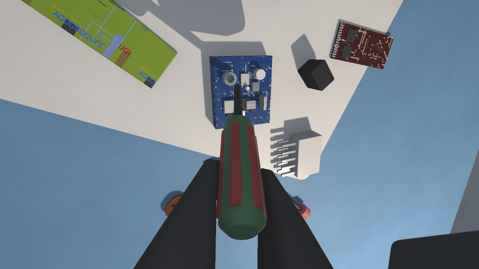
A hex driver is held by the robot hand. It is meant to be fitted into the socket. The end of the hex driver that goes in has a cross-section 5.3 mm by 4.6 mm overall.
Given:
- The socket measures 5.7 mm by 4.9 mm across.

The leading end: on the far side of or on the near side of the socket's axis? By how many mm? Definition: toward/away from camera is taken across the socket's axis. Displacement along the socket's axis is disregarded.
5.0 mm to the far side
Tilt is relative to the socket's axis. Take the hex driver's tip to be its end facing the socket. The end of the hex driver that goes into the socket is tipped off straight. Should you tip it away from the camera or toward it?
toward
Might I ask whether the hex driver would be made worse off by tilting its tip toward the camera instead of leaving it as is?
No
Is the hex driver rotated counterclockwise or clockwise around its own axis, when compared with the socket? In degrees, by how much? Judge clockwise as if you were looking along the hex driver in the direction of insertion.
Can't tell exactly from this view: probably between 30 deg clockwise and 4 deg counterclockwise. A closer look or another angle would help.
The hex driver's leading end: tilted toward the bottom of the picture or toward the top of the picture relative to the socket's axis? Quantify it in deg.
23 deg up
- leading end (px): (237, 87)
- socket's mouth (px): (230, 79)
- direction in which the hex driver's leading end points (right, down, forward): [-0.02, -0.62, 0.78]
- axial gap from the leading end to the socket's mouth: 5.3 mm
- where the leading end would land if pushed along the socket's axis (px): (235, 86)
